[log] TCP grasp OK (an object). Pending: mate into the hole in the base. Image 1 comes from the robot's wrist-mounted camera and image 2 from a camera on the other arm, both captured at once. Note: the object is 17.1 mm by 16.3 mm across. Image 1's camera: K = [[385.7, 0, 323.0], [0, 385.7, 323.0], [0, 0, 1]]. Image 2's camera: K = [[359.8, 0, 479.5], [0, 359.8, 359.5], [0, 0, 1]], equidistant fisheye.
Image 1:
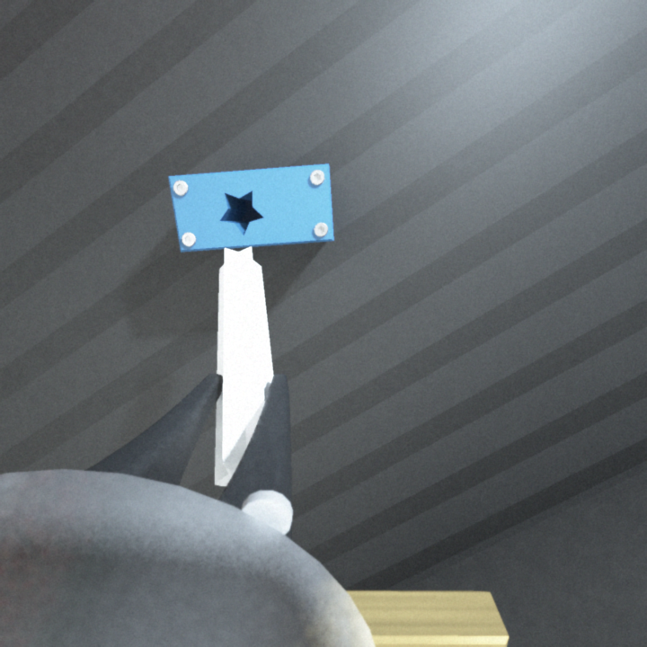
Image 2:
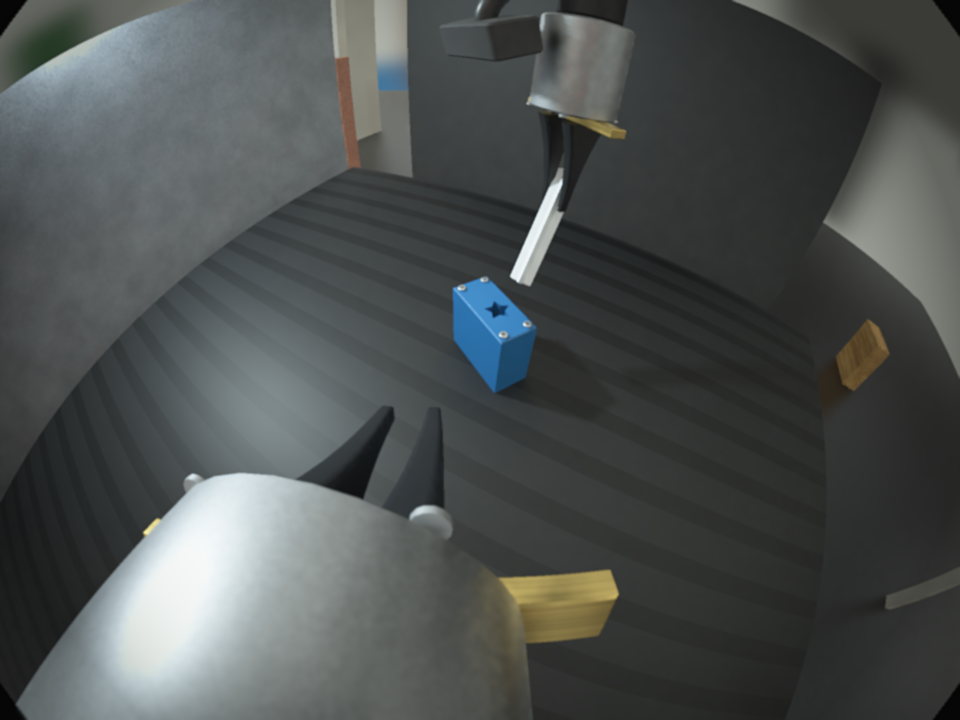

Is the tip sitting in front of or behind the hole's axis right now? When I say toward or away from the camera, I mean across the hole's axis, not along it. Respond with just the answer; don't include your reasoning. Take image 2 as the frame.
behind

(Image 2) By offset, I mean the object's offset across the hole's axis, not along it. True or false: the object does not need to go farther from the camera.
True

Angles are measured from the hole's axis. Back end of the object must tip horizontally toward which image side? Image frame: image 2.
Left

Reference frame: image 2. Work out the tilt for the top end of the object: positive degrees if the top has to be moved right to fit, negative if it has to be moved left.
-15.7°

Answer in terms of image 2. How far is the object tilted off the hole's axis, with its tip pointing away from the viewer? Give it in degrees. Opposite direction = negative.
-26.2

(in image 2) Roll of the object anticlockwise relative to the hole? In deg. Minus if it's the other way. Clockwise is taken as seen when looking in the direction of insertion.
-4.4

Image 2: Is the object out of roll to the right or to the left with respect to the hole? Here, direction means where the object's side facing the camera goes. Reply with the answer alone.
left

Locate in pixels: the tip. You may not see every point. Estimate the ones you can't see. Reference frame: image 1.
(239, 261)

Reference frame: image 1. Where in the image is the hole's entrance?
(240, 211)

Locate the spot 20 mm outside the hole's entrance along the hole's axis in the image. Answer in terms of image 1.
(230, 210)

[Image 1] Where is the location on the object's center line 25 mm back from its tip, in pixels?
(241, 298)

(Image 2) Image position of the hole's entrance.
(497, 309)

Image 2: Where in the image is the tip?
(520, 282)

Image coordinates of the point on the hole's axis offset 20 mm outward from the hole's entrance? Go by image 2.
(499, 290)

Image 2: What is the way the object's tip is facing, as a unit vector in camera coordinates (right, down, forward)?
[-0.37, 0.83, 0.43]

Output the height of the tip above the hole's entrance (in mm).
19.9

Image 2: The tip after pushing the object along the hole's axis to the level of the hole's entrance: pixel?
(517, 300)

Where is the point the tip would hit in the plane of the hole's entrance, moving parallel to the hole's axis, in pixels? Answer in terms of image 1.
(248, 256)
